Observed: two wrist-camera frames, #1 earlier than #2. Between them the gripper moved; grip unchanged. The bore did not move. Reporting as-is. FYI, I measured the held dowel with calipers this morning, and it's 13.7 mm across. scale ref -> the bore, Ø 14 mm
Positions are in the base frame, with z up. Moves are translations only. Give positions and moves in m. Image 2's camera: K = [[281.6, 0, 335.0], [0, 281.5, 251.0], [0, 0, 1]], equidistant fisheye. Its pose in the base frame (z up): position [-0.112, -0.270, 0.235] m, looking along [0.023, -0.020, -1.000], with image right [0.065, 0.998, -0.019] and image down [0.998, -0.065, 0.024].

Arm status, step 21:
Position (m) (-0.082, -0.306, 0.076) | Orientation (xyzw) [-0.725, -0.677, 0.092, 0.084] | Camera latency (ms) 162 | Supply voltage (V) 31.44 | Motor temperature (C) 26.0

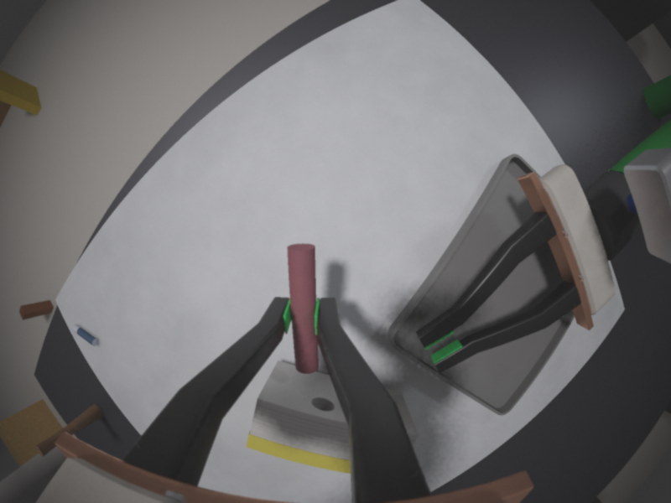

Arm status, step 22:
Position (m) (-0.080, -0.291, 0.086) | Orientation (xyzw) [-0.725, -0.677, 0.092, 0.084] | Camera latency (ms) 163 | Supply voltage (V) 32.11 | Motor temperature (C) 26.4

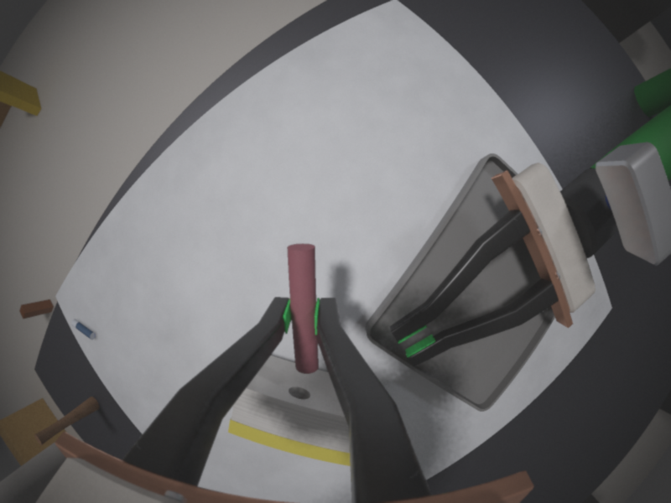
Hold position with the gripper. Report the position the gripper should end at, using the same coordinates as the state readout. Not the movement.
(-0.080, -0.291, 0.086)
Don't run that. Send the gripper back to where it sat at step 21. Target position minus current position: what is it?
(-0.002, -0.015, -0.010)
